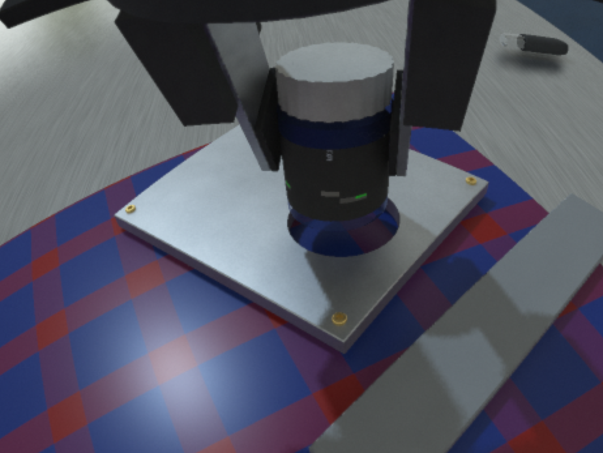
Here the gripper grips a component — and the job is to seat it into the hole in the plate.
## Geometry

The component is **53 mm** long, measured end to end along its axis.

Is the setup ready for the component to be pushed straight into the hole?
Yes. It's lined up and straight, so push it straight in.
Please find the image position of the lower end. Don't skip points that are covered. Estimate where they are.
(337, 203)
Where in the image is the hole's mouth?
(343, 217)
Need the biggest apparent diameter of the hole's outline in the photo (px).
113 px
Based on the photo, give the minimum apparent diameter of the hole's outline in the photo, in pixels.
72 px
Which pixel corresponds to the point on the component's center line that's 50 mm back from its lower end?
(334, 70)
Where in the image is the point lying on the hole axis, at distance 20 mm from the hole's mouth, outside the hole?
(342, 171)
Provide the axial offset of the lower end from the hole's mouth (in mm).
5.4 mm
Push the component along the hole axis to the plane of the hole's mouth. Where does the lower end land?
(338, 215)
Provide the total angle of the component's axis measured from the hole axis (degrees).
0°
